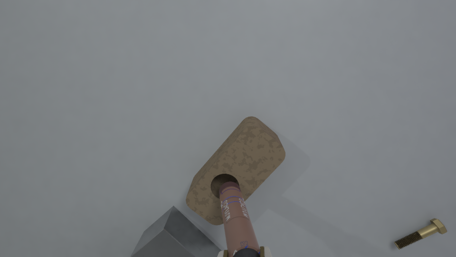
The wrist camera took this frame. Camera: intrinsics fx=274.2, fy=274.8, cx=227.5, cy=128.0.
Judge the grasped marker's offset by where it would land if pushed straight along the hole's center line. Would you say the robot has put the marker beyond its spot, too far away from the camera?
Yes
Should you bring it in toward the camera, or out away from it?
In toward the camera
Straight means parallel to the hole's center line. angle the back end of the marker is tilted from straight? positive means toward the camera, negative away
+3°
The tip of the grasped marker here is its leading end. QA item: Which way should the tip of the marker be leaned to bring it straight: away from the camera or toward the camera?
The tip should be leaned 3° toward the camera.
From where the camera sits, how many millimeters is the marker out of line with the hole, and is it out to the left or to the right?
3.9 mm, to the right
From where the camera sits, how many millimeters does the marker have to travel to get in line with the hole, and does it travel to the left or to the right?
3.9 mm, to the left
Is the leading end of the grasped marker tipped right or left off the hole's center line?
left
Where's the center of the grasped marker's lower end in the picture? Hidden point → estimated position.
(229, 191)
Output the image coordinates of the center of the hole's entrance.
(224, 186)
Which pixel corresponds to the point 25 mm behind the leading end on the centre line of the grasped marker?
(233, 206)
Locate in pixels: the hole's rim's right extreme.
(239, 188)
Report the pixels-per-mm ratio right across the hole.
1.3
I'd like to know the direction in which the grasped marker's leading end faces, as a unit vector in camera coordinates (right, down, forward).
[-0.10, -0.22, 0.97]
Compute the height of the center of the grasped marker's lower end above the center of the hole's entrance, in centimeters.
0.12
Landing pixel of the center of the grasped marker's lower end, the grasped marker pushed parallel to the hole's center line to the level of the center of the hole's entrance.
(229, 190)
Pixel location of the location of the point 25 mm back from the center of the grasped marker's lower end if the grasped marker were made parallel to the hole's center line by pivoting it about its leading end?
(228, 208)
